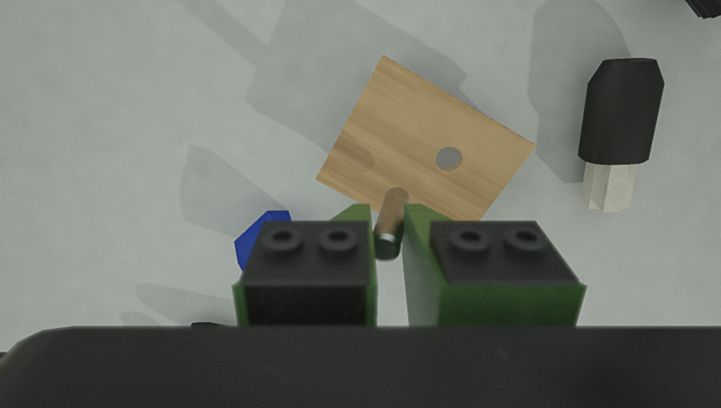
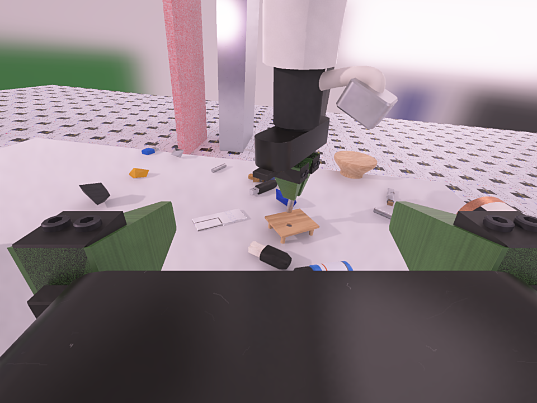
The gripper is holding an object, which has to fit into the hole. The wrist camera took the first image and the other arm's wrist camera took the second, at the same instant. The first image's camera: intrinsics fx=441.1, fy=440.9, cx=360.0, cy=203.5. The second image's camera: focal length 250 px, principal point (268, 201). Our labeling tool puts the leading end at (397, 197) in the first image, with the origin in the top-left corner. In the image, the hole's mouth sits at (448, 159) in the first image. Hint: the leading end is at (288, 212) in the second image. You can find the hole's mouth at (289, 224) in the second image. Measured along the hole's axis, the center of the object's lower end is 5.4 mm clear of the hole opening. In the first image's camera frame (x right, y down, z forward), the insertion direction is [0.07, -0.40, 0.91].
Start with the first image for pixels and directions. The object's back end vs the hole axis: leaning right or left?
Left
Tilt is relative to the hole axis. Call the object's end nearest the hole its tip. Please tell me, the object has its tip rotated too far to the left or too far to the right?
Too far to the right.
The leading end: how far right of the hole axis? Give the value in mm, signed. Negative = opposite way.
-16.0
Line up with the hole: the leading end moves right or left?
Right
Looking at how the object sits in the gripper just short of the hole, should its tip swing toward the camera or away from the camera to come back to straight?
Its tip should swing 4° toward the camera.
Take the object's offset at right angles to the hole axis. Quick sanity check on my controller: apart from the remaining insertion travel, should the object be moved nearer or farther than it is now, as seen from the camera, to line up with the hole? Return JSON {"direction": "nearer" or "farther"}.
{"direction": "nearer"}
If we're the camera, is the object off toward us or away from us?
away from us
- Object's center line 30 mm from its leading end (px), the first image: (385, 243)
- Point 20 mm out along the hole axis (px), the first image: (457, 185)
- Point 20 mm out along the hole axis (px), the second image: (291, 209)
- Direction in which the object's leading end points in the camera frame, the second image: [-0.17, 0.87, 0.46]
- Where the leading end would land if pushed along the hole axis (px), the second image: (288, 215)
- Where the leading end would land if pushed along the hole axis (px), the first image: (397, 190)
